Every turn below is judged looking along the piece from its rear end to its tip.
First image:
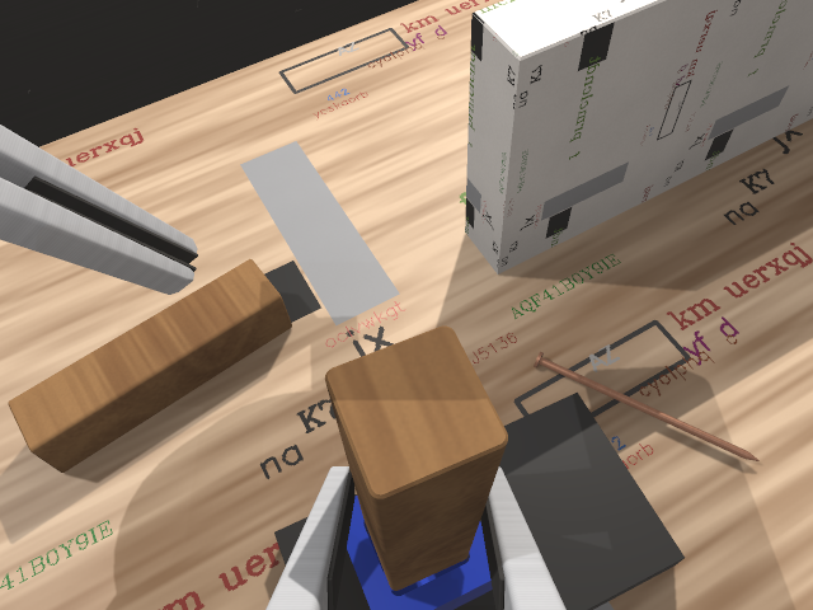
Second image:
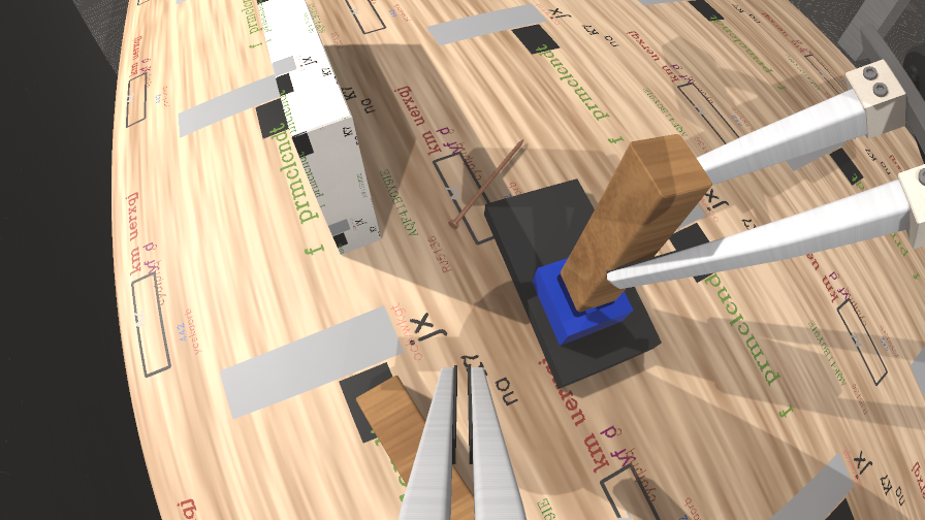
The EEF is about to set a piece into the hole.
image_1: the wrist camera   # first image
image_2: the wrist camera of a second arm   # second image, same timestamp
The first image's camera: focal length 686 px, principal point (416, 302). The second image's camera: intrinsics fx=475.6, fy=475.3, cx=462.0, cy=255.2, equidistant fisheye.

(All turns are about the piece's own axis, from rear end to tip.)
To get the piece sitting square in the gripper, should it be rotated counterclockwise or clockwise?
Clockwise
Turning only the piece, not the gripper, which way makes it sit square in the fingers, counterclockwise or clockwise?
Clockwise
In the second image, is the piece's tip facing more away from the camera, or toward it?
Away
